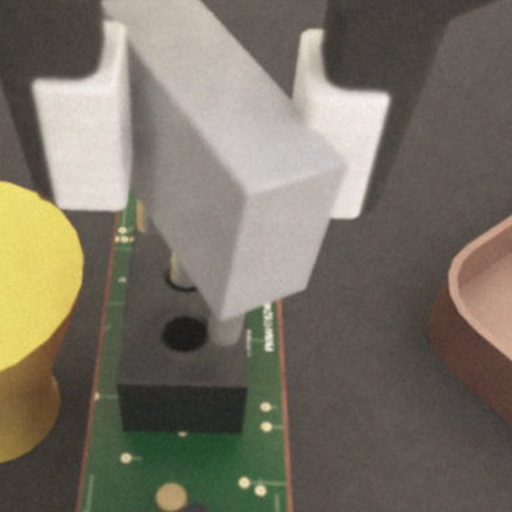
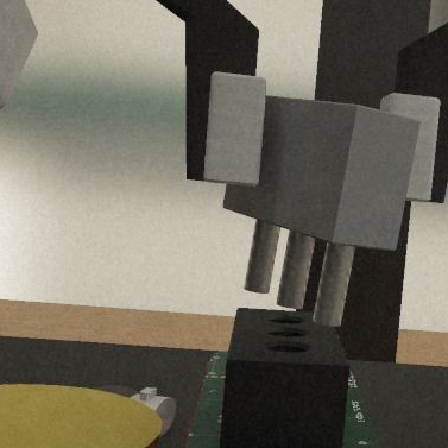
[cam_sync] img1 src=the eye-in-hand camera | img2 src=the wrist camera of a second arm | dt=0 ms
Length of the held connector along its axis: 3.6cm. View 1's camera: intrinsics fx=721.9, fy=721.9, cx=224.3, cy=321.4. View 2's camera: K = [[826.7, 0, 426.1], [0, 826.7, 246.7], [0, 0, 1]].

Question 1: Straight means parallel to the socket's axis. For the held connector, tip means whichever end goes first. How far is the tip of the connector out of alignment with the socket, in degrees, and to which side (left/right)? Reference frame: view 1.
5 degrees, left
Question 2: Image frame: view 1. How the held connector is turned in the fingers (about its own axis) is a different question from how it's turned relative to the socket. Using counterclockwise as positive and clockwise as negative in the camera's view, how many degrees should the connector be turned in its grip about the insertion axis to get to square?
-30°
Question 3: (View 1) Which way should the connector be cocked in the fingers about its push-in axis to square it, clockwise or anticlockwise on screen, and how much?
clockwise, 30°
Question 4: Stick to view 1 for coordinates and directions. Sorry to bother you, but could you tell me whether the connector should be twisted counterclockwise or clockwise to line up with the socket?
Clockwise
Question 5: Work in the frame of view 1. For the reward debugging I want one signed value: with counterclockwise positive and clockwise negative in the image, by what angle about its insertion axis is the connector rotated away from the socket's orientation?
30°
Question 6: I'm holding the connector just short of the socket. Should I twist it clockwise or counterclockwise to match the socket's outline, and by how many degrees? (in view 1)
Clockwise, 30 degrees.
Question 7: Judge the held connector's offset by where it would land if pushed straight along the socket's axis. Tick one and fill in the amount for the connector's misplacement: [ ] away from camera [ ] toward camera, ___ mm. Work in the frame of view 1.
Toward camera, 5.8 mm
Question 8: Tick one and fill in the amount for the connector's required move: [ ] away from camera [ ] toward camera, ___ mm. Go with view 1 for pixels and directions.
Away from camera, 5.8 mm
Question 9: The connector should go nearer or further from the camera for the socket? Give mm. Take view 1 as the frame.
Further, 5.8 mm.
